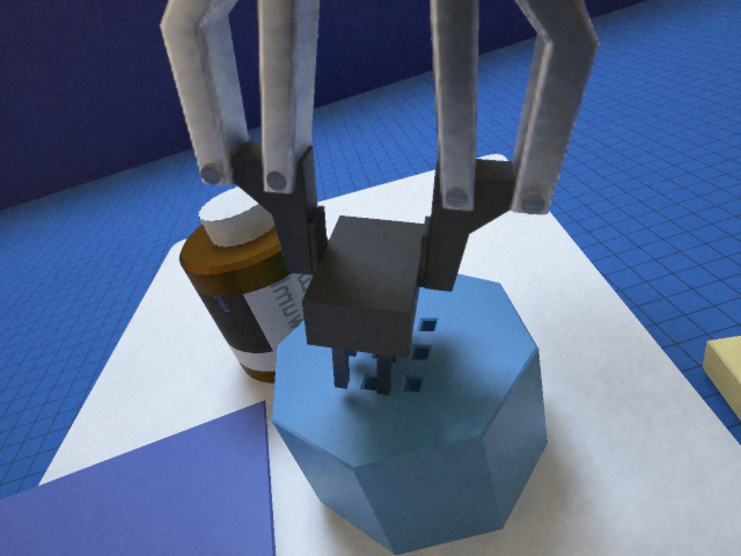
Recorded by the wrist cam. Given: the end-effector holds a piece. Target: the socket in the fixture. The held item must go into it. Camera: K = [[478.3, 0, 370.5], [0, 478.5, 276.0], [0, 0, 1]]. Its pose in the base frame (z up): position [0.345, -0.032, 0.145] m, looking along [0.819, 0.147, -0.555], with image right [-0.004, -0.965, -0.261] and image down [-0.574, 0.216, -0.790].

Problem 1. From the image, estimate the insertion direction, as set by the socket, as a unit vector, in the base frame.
[0.00, 0.00, -1.00]
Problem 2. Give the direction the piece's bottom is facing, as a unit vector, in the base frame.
[0.07, 0.26, -0.96]
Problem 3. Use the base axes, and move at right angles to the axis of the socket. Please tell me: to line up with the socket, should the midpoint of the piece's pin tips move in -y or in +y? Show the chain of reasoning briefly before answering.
Move right ≈ 8.9 mm, along [0.20, -0.98, 0.00]
Move away from the camera ≈ -0.6 mm, along [0.98, 0.20, 0.00]
y: 8.9 × -0.98 + -0.6 × 0.2 = -8.8 mm
Final answer: -y
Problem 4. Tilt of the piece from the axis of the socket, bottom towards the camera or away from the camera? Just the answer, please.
away
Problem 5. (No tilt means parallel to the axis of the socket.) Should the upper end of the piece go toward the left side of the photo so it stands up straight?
Yes
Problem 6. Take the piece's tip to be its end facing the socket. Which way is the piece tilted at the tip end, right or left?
Left
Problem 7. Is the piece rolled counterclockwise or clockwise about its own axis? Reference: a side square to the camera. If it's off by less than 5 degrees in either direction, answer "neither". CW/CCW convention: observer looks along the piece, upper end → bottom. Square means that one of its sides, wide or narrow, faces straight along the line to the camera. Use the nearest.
clockwise
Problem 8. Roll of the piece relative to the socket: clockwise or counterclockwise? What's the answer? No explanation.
counterclockwise
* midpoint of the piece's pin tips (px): [370, 354]
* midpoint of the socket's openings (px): [401, 351]
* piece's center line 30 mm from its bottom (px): [370, 276]
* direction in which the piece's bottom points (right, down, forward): [0.00, 0.78, 0.63]
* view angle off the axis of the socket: 47 degrees
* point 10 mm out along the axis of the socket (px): [393, 327]
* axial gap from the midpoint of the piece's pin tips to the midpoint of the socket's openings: 2.5 mm
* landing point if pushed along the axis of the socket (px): [373, 360]
